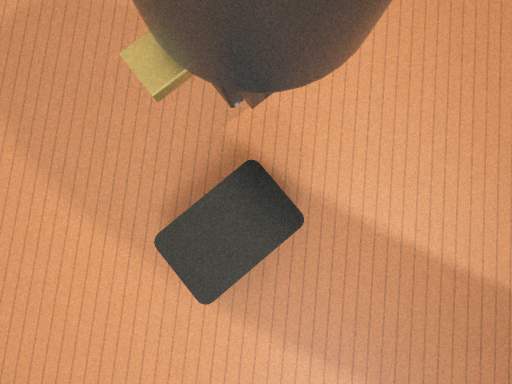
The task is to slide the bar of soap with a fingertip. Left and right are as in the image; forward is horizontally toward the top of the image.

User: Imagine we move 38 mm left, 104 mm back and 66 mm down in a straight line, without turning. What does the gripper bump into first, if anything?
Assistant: The bar of soap
